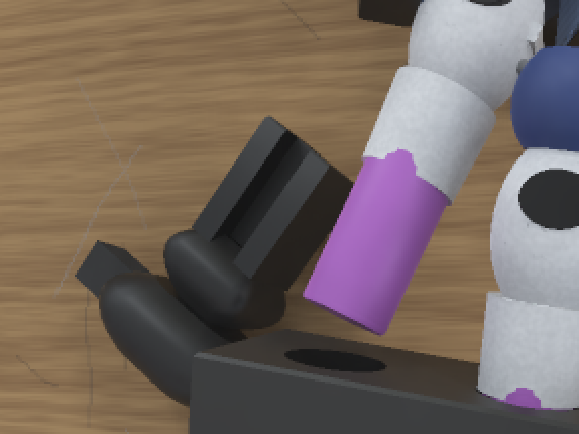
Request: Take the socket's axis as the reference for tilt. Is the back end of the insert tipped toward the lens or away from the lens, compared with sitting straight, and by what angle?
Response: Away from the lens, 11°

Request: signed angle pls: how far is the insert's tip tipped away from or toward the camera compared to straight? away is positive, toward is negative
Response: -11°

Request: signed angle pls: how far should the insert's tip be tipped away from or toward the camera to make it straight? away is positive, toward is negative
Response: +11°

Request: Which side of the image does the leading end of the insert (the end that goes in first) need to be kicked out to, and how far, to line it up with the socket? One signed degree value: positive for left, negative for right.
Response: -19°

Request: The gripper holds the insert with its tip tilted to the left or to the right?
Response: The tip is tilted to the left.
